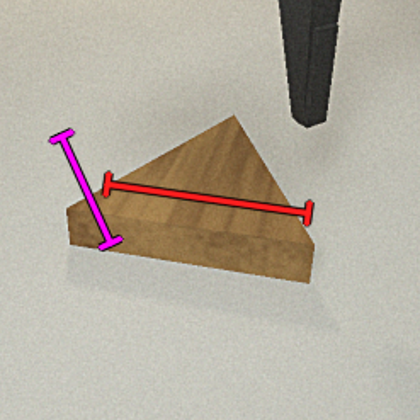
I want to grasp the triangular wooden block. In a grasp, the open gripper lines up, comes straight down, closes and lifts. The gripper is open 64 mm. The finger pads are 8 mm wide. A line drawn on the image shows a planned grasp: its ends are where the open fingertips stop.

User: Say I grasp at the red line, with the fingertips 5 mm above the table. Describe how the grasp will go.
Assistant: It's held firmly, and lifts cleanly.
